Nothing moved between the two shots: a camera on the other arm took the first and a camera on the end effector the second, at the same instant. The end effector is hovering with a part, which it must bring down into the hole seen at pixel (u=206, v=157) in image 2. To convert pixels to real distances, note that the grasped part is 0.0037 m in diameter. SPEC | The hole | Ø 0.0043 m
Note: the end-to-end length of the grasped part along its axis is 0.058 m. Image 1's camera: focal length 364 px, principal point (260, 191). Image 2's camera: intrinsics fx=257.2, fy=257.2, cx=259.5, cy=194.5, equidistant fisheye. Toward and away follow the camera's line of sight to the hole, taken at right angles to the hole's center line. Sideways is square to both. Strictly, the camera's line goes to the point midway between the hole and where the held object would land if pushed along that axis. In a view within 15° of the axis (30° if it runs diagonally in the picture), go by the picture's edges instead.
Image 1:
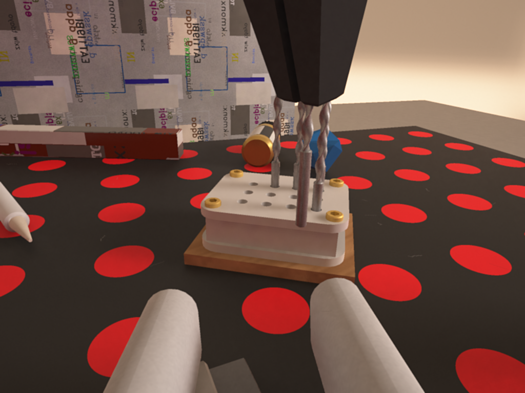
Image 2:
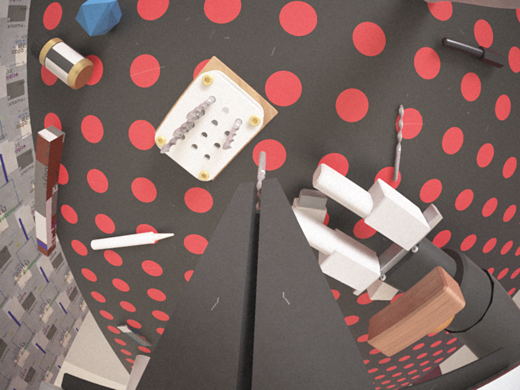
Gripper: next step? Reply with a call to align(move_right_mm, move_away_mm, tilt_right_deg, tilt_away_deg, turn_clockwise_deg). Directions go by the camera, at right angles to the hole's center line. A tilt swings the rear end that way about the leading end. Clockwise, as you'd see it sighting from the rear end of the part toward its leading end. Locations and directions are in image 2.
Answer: align(-30.8, 15.4, -1, 0, 0)
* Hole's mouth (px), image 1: (242, 201)
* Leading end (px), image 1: (300, 225)
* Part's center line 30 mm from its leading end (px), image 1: (306, 138)
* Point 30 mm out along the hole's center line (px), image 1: (242, 128)
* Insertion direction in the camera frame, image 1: [-0.02, 0.92, 0.39]
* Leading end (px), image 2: (262, 153)
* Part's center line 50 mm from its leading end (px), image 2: (260, 199)
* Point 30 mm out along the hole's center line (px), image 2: (194, 179)
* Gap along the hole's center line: 4.0 mm
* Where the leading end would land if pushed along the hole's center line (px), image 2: (262, 151)
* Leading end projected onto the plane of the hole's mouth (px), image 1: (300, 235)
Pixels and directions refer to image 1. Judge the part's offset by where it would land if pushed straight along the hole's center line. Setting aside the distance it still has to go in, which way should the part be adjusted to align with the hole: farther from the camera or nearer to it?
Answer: Farther
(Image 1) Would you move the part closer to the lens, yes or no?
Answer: No
